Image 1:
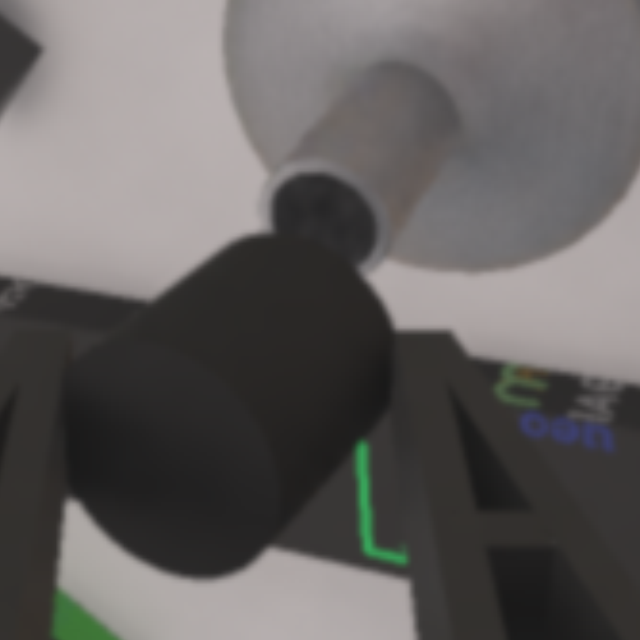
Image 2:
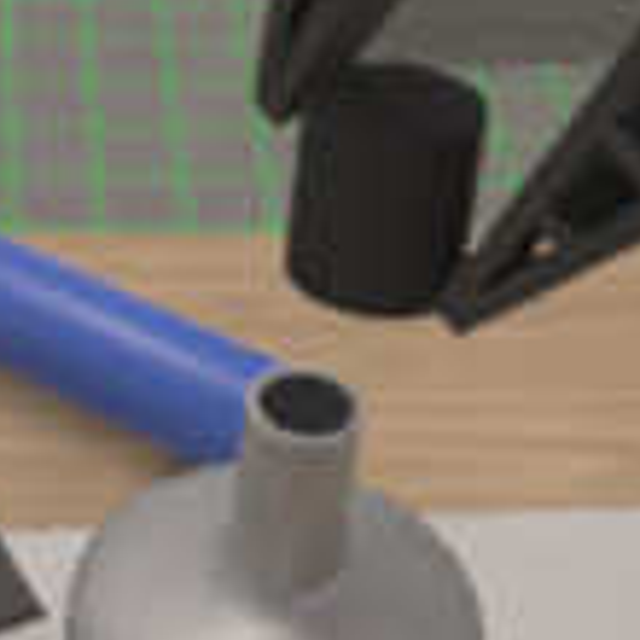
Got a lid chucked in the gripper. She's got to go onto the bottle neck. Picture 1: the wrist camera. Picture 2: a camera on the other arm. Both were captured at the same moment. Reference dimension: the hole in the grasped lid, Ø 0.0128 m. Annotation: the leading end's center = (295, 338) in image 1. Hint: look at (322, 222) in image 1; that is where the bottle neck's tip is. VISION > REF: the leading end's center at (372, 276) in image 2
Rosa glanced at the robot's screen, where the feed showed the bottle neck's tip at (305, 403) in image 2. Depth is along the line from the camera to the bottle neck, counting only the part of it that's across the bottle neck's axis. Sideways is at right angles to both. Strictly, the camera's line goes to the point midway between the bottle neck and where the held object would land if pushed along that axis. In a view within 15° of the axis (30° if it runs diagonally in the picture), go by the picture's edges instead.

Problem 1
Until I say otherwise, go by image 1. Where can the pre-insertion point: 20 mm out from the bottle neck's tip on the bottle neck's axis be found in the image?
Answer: (220, 362)
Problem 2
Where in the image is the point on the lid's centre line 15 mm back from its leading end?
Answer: (183, 441)
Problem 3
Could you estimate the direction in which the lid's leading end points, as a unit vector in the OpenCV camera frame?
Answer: [0.50, -0.35, 0.79]
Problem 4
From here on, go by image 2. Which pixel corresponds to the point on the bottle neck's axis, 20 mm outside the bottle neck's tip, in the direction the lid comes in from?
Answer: (328, 234)
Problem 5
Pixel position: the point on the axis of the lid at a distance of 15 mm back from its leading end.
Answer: (392, 125)
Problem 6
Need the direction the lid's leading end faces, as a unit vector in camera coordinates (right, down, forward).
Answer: [-0.10, 0.92, 0.37]
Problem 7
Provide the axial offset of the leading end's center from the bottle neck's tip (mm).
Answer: 17 mm
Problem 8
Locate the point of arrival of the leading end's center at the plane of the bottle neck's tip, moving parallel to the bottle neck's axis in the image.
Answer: (350, 420)
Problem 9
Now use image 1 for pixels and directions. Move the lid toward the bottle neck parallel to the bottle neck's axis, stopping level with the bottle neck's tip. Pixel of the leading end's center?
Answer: (376, 219)
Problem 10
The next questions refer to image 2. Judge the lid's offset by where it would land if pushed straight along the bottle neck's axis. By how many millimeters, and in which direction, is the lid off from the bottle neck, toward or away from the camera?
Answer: 1 mm toward the camera
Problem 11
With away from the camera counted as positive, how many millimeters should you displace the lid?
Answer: 1 mm
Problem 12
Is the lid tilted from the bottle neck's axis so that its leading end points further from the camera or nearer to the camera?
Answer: nearer
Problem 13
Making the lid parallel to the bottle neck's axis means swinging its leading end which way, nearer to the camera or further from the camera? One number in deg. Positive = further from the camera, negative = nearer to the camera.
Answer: 9
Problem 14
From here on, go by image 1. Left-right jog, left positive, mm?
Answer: 3 mm
